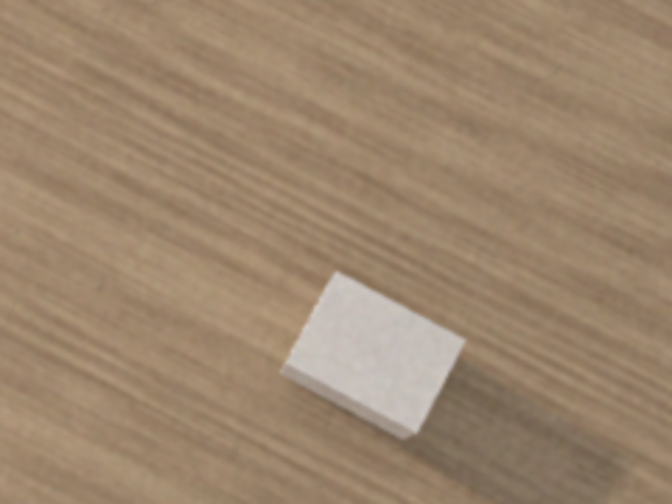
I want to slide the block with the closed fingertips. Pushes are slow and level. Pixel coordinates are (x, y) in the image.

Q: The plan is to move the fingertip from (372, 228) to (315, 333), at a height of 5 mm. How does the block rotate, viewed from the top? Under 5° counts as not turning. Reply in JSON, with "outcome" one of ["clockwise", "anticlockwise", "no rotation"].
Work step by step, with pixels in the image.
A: In the image, it goes mostly down.
The center of mass is at (370, 357). Projected to the push's height, it's at (367, 360).
The push's line passes left of the center of mass.
Pushing down, left of the center of mass, turns it counterclockwise.
Answer: {"outcome": "anticlockwise"}
